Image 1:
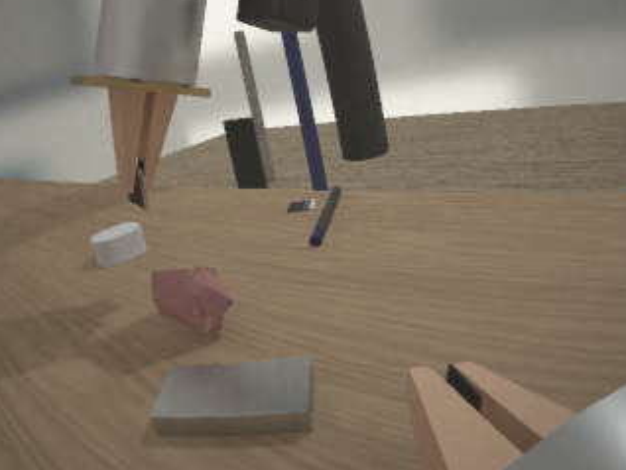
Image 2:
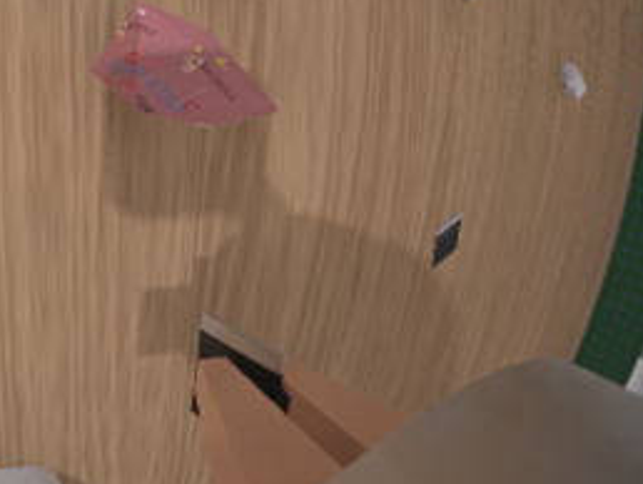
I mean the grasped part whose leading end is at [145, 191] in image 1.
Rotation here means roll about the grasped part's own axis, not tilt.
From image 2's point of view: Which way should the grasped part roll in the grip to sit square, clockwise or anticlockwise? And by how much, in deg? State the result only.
clockwise, 17°
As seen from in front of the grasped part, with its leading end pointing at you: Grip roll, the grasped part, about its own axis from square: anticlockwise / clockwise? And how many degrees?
anticlockwise, 17°
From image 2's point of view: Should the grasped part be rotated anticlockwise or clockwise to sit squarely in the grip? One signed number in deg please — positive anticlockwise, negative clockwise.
-17
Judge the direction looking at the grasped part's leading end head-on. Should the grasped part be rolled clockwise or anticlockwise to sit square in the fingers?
clockwise
